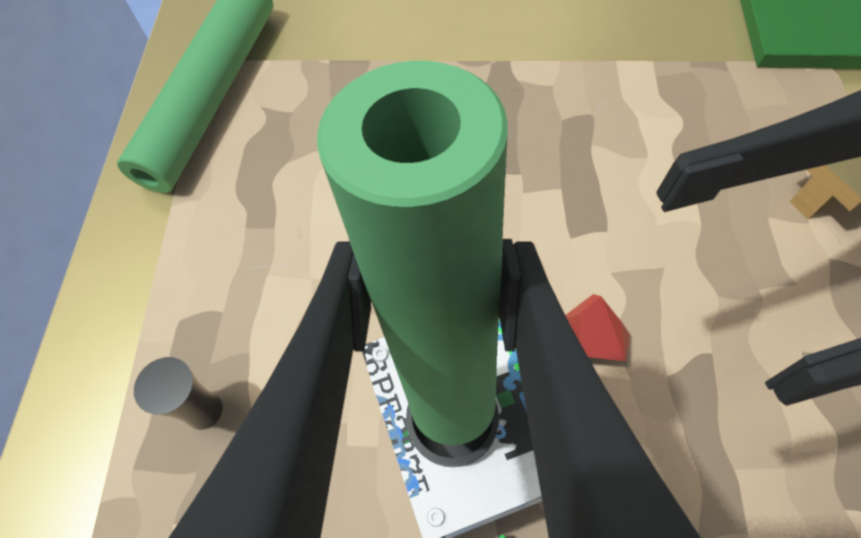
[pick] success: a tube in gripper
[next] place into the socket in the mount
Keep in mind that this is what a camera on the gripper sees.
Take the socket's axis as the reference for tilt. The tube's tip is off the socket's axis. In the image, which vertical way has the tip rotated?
Down

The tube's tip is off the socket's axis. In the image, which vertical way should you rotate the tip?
Up

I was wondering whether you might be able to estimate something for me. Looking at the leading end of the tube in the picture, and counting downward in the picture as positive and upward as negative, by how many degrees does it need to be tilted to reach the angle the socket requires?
-4°

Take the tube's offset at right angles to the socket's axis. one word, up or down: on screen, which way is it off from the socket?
up

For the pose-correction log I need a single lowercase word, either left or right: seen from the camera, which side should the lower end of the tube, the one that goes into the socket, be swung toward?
left

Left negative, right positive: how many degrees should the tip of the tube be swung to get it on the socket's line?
-3°

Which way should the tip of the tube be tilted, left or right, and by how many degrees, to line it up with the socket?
Left, 3 degrees
